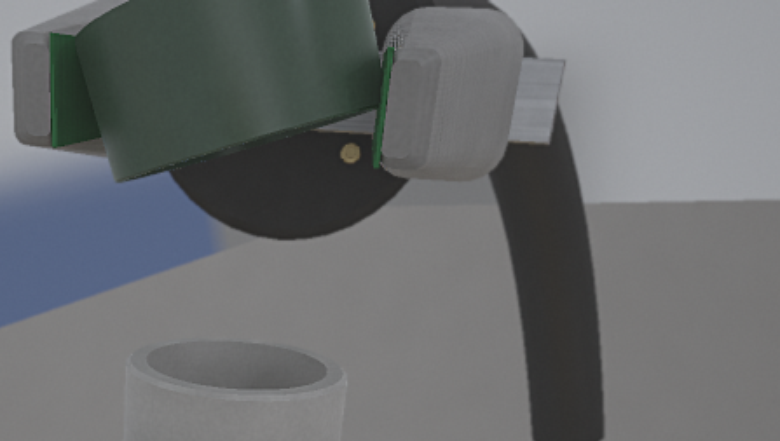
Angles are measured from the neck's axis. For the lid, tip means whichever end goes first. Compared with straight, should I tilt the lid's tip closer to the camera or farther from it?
Farther from the camera.
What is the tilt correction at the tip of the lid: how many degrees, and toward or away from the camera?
2° away from the camera
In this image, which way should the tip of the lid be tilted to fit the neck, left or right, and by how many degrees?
Left, 19 degrees
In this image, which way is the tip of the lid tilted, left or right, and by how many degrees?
Right, 19 degrees
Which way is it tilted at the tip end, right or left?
right
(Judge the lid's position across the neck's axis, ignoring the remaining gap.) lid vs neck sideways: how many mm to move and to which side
0.6 mm, right
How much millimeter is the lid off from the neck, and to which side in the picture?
0.6 mm to the left
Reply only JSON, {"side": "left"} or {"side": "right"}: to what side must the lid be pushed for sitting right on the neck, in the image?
{"side": "right"}
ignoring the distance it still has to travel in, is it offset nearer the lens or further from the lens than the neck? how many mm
nearer the lens, 3.9 mm
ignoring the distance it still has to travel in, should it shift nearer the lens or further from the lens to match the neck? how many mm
further from the lens, 3.9 mm
